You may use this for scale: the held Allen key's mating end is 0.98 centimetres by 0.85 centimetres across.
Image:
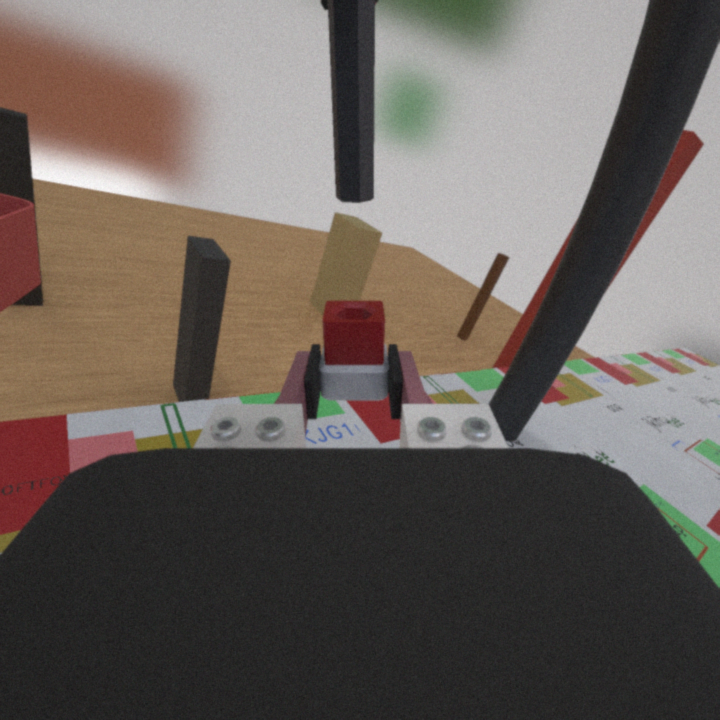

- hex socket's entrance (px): (354, 310)
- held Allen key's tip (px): (354, 200)
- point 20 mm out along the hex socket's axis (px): (353, 232)
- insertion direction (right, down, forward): [0.00, 0.86, 0.51]
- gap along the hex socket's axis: 26 mm
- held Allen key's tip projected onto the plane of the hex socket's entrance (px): (355, 298)
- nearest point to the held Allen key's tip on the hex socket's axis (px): (353, 206)
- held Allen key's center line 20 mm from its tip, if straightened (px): (354, 103)
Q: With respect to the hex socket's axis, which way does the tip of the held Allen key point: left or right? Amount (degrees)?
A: 1 deg right
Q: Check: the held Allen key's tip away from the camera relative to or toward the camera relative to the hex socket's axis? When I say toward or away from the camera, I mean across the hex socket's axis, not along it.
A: away
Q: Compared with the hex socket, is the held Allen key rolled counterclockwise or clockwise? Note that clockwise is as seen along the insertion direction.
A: clockwise
